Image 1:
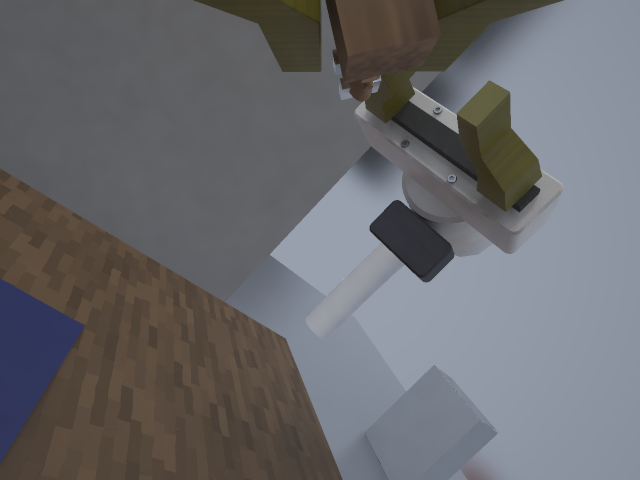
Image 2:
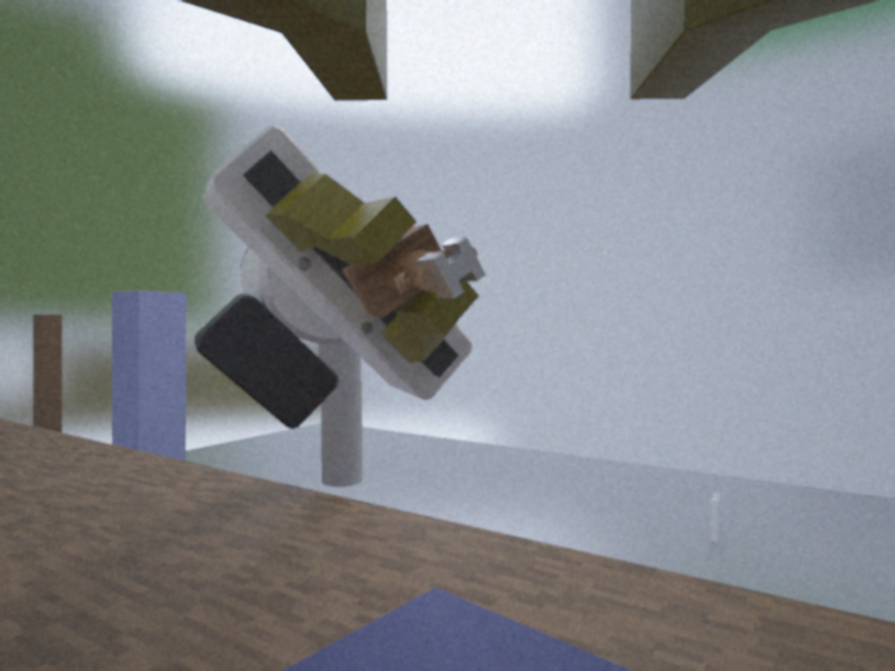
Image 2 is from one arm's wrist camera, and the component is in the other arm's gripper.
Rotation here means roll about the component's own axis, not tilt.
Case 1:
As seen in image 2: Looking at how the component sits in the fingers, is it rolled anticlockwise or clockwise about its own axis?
Clockwise
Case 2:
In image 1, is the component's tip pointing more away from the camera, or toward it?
Away
